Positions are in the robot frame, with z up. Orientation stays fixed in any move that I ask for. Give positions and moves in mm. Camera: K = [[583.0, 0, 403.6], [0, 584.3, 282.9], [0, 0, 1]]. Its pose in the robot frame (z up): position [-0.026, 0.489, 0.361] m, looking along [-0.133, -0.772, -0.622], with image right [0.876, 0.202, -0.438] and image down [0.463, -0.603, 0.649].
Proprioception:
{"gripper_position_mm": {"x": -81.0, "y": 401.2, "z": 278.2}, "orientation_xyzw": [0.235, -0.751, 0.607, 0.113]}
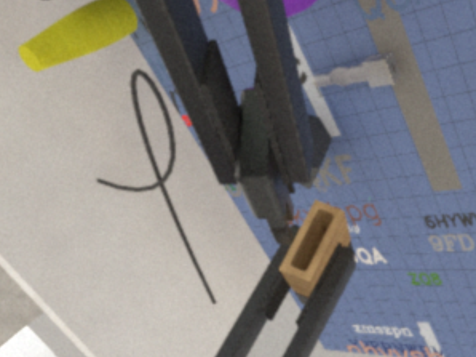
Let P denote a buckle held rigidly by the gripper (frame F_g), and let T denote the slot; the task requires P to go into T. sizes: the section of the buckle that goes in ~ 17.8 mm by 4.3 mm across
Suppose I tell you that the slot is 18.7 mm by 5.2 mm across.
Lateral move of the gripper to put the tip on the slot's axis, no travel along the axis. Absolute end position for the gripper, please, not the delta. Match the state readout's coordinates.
{"x": -75.2, "y": 401.4, "z": 277.7}

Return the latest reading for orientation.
[0.235, -0.751, 0.607, 0.113]

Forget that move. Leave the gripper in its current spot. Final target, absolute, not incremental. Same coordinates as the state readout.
{"x": -81.0, "y": 401.2, "z": 278.2}
